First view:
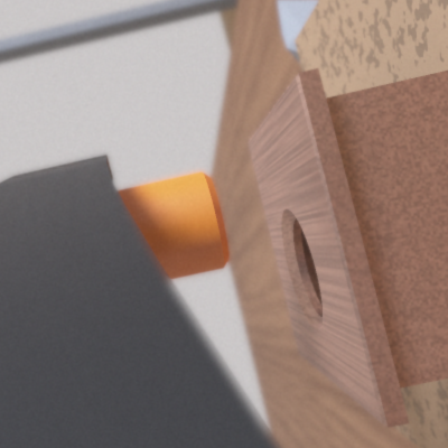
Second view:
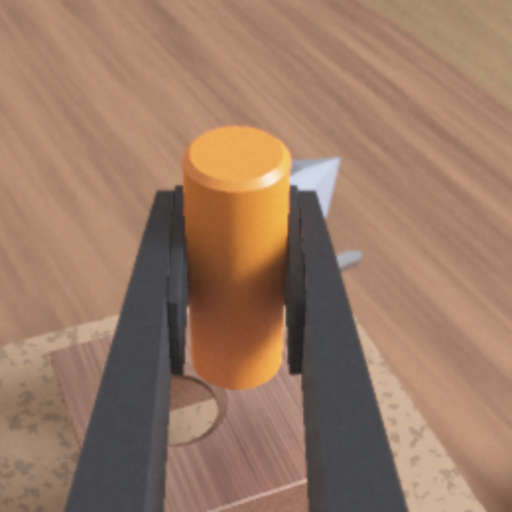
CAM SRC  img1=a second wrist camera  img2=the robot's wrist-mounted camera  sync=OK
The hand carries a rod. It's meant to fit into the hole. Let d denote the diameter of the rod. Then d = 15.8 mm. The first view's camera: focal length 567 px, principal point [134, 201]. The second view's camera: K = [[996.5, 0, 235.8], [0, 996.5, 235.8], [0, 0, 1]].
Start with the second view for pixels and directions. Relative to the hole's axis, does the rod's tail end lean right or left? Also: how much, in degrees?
0.0°
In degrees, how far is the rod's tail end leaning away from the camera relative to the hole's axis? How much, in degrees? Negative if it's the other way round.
0.2
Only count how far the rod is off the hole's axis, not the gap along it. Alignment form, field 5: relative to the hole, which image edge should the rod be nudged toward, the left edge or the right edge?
Left edge
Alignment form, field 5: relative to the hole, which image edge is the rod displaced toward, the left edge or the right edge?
Right edge
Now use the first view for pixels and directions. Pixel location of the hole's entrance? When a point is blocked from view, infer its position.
[300, 269]
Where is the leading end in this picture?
[219, 218]
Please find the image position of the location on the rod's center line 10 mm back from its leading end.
[157, 231]
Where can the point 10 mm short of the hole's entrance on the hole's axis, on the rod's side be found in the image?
[240, 282]
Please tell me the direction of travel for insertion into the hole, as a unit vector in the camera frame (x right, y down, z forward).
[0.97, -0.22, -0.04]
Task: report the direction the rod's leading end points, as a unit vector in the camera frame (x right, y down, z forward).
[0.98, -0.22, -0.05]
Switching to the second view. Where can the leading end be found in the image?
[236, 359]
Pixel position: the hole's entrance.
[172, 402]
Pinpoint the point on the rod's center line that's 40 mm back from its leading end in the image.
[236, 174]
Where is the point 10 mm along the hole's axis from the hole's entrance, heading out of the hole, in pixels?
[170, 365]
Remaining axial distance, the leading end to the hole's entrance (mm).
11 mm
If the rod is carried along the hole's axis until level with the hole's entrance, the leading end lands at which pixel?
[236, 401]
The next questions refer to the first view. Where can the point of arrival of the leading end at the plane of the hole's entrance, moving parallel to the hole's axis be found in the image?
[289, 202]
